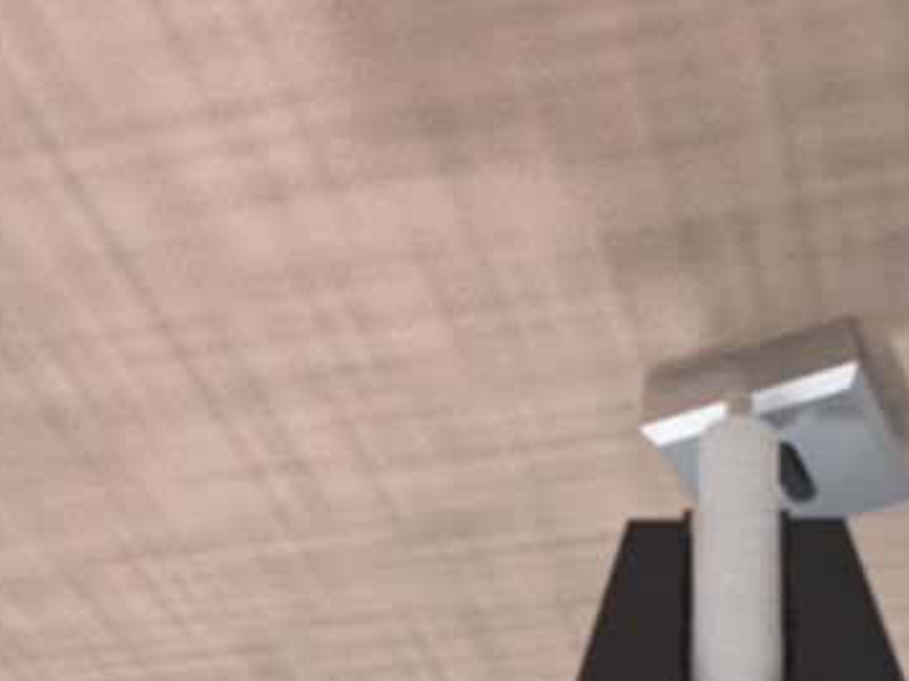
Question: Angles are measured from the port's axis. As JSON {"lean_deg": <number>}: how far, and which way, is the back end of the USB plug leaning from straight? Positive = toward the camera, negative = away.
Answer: {"lean_deg": 2}
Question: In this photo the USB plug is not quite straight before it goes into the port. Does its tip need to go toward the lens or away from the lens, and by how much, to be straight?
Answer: Toward the lens, 2°
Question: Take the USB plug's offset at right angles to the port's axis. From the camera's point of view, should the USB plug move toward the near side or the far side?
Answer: Toward the far side.
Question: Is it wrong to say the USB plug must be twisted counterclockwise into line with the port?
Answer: No
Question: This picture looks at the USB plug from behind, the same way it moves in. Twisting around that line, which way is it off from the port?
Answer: Clockwise.
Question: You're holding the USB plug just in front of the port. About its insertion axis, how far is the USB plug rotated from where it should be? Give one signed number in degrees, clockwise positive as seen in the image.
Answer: +23°
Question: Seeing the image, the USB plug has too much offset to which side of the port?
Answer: The left
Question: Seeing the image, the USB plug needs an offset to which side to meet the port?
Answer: The right
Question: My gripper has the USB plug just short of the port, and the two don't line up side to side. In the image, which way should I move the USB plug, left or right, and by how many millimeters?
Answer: Right, 4.7 mm
